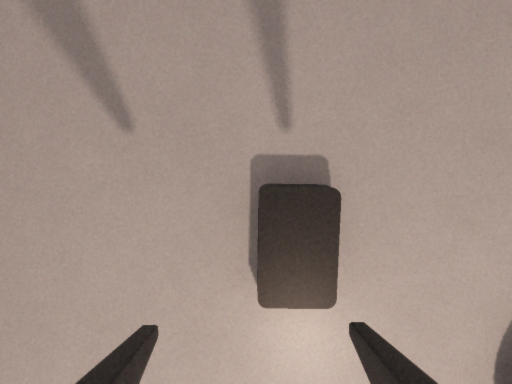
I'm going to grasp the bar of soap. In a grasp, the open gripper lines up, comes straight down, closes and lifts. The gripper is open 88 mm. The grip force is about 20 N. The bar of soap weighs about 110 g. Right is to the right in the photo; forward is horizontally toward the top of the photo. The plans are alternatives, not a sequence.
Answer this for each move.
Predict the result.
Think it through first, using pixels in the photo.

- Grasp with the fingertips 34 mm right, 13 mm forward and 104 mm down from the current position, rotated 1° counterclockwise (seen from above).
Open fingertips: (240, 244) and (352, 240)
Their height above the table: 9 mm
Way in: clear.
The fingers overlap it by 18 mm from their tips.
Width at the pads: 58 mm
Once gripped, the pads press on it head-on.
Weight: about 110 g
Center of mass: (296, 244), 1 mm horizontally from the middle of where it's gripped
The pads can hold that.
Answer: It's held firmly, and lifts cleanly.

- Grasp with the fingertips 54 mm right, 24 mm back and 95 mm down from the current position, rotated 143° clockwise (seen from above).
Open fingertips: (277, 324) and (369, 257)
Their height above the table: 17 mm
Way in: clear.
The fingers overlap it by 9 mm from their tips.
They meet a corner or a slope.
That's too steep for friction to hold.
Answer: It slips out as the fingers close.
